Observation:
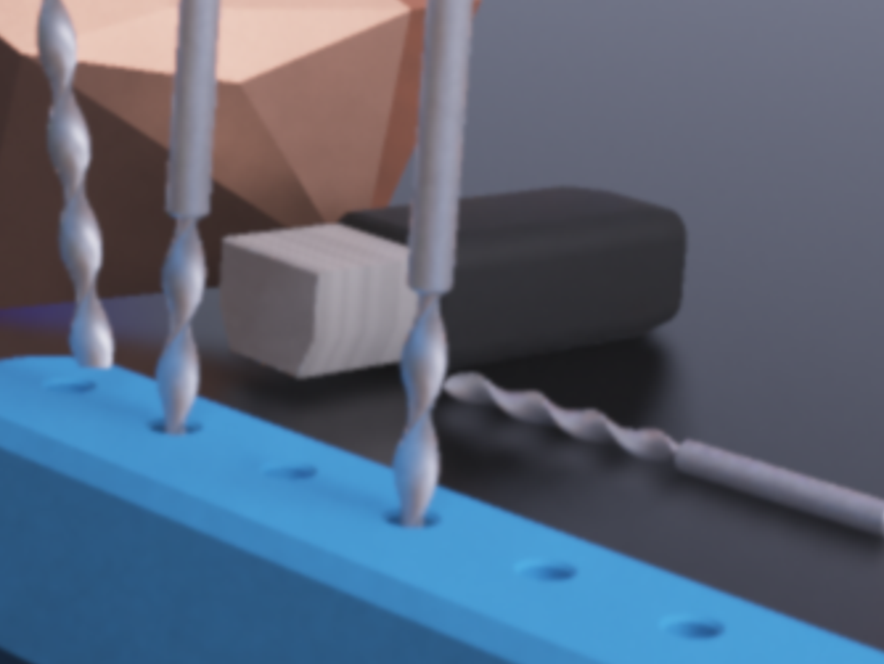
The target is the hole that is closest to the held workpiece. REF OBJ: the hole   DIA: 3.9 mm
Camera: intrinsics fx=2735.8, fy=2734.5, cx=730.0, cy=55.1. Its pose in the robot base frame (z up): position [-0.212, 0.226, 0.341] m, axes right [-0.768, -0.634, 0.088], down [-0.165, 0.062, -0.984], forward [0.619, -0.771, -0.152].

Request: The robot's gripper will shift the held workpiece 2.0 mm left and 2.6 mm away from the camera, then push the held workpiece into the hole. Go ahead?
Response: No. Tilt the held workpiece's rear end 9° right and 5° toward the camera, pivoting on its lower end. Then make that move, and push it straight in.
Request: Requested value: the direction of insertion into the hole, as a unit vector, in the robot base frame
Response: [0.00, 0.00, -1.00]
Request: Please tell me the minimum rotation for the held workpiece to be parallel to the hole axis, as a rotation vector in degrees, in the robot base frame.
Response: [4, -10, 0]
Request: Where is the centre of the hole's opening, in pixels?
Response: x=69, y=385
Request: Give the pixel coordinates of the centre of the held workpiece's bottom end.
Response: x=94, y=365
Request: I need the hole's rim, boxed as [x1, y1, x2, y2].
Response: [45, 379, 92, 391]
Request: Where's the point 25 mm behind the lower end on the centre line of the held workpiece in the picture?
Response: x=60, y=74
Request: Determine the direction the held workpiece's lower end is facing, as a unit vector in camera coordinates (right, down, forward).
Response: [0.09, 0.99, 0.10]
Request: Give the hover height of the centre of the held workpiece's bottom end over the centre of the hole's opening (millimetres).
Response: 2.5 mm
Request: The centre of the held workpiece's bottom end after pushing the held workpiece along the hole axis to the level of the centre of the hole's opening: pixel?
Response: x=92, y=394
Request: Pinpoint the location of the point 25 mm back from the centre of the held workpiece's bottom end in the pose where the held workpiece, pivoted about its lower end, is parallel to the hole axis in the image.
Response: x=110, y=76
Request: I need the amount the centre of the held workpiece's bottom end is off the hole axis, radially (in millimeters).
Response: 3.3 mm
